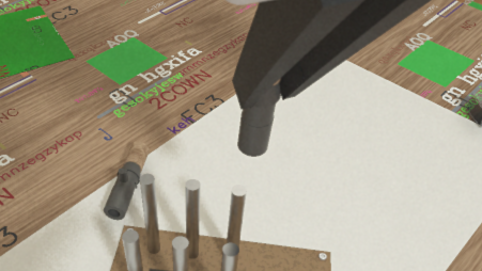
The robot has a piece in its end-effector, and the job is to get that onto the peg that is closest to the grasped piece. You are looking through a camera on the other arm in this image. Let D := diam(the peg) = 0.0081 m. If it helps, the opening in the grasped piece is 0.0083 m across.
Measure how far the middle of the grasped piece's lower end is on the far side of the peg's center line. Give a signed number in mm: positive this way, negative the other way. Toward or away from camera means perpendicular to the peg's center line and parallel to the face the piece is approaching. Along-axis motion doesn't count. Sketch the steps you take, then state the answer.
Bottom at (252, 145), peg at (239, 190)
Gap along the axis ≈ 30.7 mm
Pushed straight on, it lands at (246, 188)
Its miss has a component of 3.0 px farther from the camera
Scale that way ≈ 1.41 px/mm
Offset = 3.0 / 1.41 = 2.1 mm
So: +2.1

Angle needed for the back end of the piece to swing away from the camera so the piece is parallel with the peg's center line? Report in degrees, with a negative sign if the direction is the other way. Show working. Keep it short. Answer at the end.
If it were straight, the piece would be seen about 47° from end-on
It's seen about 43° from end-on
Its back end leans 47 - 43 = 4° closer to the camera, so its bottom points farther from the camera
So: +4
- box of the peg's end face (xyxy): [231, 184, 246, 195]
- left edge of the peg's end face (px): (231, 189)
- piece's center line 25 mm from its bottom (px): (259, 106)
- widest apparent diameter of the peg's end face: 15 px
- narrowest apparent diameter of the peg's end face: 11 px
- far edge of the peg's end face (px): (239, 184)
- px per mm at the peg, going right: 1.9
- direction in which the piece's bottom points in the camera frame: [-0.03, 0.55, 0.83]
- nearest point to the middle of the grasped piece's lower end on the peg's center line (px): (244, 147)
